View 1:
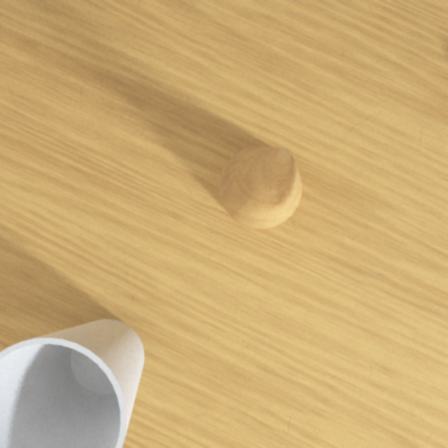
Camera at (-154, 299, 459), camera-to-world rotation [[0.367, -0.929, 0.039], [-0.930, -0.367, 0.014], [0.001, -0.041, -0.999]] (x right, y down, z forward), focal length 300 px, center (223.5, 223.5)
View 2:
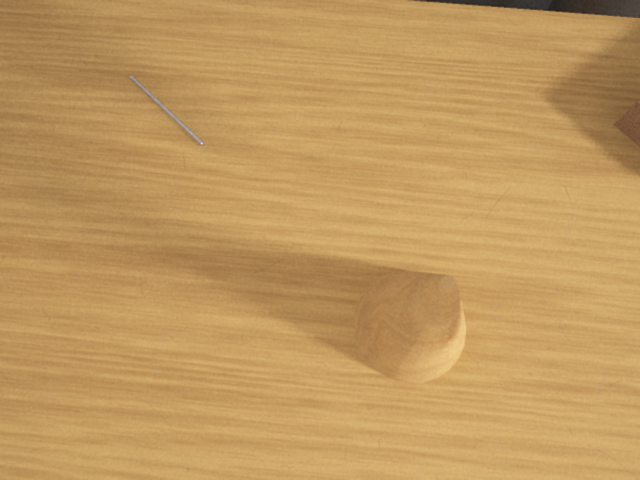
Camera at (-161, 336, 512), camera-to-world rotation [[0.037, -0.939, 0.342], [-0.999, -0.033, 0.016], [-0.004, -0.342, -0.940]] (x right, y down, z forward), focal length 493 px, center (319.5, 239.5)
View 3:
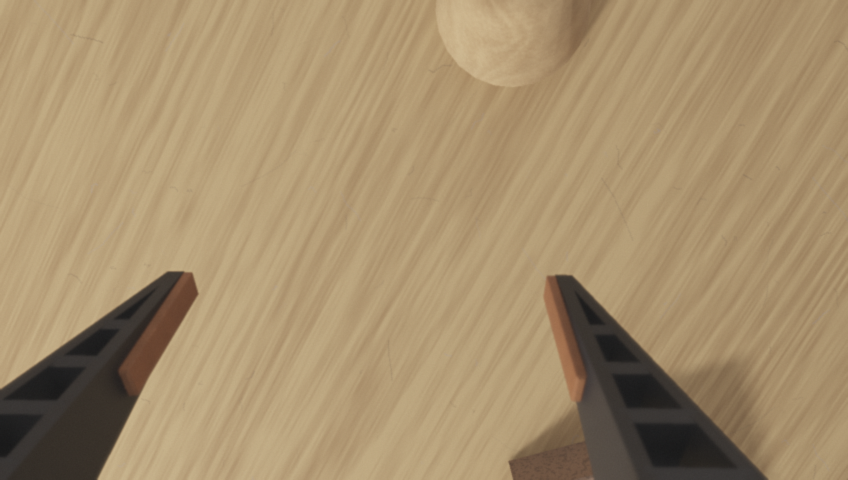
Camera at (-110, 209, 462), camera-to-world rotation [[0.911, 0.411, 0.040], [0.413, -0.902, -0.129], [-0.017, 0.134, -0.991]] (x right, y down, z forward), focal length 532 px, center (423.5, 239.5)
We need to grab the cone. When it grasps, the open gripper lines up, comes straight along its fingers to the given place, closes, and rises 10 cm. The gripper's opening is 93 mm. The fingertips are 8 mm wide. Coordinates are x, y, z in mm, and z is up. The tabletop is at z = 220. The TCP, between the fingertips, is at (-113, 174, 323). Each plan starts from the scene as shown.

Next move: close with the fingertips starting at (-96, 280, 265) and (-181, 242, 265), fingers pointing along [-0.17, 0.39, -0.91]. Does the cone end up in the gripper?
No.

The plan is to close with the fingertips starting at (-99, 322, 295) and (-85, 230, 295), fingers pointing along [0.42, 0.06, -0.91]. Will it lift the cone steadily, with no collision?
No.

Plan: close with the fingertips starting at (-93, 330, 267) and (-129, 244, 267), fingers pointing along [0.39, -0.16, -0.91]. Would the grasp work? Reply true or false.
true

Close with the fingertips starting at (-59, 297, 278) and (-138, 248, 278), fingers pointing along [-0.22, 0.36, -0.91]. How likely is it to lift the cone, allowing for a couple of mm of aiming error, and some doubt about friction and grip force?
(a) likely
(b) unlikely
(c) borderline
b

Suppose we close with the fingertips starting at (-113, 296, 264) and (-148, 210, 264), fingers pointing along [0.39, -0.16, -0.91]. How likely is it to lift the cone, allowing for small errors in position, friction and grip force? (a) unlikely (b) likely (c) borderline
a

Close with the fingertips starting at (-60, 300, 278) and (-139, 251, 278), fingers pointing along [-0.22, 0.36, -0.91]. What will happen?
It slips out as the fingers close.

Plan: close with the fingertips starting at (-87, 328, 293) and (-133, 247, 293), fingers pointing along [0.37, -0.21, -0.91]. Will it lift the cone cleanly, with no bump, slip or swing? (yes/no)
yes

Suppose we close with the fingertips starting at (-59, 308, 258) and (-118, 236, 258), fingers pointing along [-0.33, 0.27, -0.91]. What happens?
A finger catches its edge, and pushes it aside.

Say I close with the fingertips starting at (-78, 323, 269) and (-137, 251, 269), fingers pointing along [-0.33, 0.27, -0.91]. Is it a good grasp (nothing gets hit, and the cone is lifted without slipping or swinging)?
Yes.

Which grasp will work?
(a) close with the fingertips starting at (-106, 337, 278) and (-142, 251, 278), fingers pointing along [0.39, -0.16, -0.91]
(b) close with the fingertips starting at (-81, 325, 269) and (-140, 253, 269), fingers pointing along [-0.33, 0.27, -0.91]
(b)

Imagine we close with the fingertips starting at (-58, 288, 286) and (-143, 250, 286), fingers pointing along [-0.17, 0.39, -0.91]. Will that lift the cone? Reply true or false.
false
